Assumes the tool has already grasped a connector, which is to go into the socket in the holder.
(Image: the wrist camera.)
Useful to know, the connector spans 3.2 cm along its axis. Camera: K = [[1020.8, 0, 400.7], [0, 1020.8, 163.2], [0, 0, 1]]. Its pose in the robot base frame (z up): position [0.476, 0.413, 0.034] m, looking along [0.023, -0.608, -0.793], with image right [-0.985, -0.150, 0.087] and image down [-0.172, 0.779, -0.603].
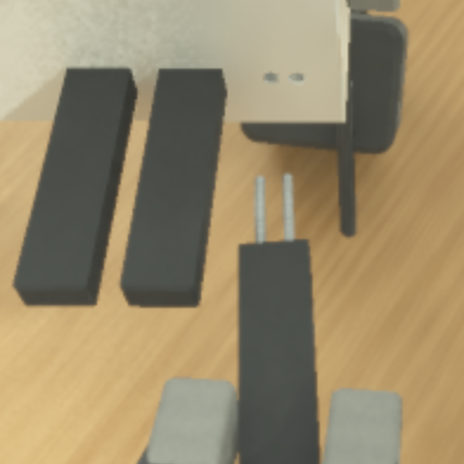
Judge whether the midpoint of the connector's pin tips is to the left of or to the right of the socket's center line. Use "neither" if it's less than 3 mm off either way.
neither
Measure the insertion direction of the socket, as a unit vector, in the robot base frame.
[0.15, -0.99, 0.03]
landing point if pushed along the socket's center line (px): (281,89)
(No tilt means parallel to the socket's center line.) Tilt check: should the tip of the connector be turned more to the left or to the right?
right
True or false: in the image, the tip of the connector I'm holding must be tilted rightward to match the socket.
True
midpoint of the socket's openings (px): (284,78)
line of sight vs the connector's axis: 55°
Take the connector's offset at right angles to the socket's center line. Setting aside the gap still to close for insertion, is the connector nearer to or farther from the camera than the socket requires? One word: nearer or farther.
farther
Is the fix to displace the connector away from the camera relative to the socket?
No
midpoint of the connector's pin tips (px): (273,178)
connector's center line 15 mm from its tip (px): (277,324)
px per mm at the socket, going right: 10.4
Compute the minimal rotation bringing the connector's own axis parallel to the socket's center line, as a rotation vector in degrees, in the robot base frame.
[0, 0, -5]
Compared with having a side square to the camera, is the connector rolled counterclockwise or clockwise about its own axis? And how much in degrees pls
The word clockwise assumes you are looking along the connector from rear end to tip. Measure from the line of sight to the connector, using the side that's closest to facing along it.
5° counterclockwise
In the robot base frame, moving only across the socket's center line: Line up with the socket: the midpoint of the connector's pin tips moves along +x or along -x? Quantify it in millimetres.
0.3 mm -x
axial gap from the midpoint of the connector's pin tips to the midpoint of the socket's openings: 10.6 mm
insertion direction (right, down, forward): [0.00, -0.81, 0.58]
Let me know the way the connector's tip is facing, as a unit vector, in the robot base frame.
[0.24, -0.97, 0.02]
